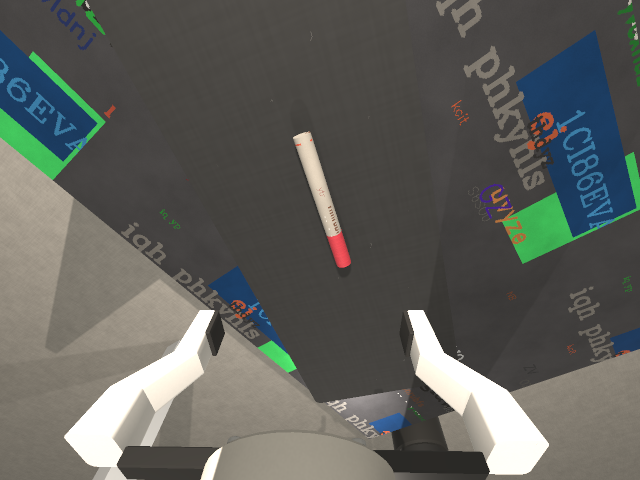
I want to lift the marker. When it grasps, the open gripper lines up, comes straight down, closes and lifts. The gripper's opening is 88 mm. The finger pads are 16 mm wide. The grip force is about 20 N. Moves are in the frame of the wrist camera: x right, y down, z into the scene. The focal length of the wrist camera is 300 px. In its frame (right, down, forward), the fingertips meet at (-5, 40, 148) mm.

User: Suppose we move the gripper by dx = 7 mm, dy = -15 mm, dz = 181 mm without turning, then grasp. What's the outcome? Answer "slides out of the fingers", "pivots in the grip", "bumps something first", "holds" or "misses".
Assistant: holds

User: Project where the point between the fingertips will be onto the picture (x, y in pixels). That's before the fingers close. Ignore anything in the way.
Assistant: (322, 263)

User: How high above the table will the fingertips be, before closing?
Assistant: 7 mm
